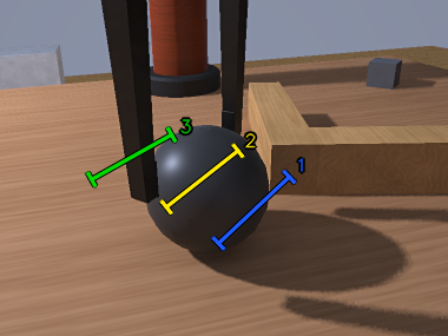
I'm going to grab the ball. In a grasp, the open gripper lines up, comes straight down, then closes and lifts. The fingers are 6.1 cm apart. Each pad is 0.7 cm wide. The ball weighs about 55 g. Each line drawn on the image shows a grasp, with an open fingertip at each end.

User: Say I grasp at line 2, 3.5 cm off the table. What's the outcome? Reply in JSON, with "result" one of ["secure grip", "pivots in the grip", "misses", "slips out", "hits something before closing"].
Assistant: {"result": "secure grip"}
